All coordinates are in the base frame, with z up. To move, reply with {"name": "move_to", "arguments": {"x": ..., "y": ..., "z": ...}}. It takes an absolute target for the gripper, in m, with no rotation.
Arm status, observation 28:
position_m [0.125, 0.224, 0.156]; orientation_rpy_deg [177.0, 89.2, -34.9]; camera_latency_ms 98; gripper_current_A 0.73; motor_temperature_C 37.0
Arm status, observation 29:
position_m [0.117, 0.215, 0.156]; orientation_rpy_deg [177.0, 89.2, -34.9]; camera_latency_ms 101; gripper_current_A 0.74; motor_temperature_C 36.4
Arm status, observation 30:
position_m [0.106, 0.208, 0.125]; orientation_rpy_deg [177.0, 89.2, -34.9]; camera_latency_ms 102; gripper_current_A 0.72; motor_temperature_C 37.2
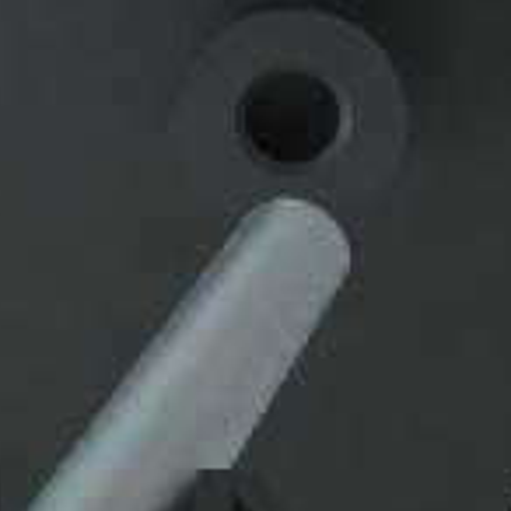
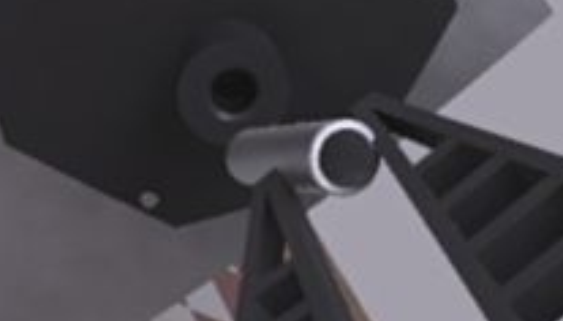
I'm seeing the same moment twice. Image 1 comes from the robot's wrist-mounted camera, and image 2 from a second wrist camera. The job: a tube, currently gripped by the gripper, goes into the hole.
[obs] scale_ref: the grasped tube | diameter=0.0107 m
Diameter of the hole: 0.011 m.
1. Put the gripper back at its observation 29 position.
{"name": "move_to", "arguments": {"x": 0.117, "y": 0.215, "z": 0.156}}
